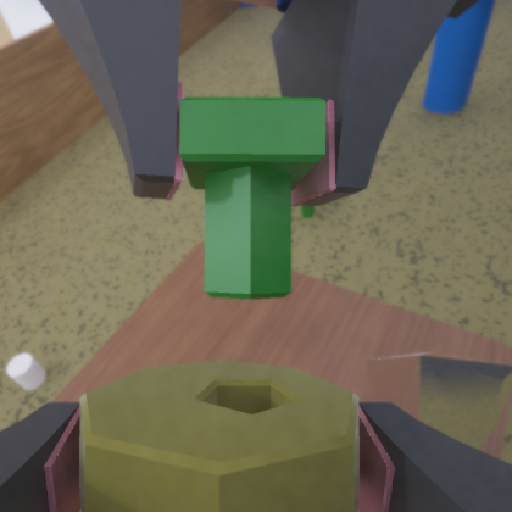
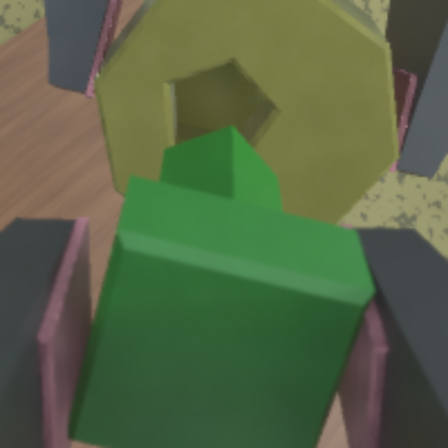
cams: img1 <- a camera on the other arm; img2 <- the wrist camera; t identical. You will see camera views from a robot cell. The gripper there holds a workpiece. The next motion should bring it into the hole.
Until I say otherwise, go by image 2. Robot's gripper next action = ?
It's lined up and straight, so guide it straight in.
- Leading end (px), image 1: (247, 296)
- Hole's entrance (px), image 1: (247, 392)
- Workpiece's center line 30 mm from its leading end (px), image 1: (247, 143)
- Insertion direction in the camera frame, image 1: [0.00, 1.00, -0.04]
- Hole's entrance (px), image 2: (217, 114)
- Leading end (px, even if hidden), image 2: (216, 175)
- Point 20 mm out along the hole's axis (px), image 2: (216, 181)
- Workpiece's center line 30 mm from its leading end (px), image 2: (213, 340)
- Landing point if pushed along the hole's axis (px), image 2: (217, 114)
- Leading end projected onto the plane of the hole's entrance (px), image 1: (247, 392)
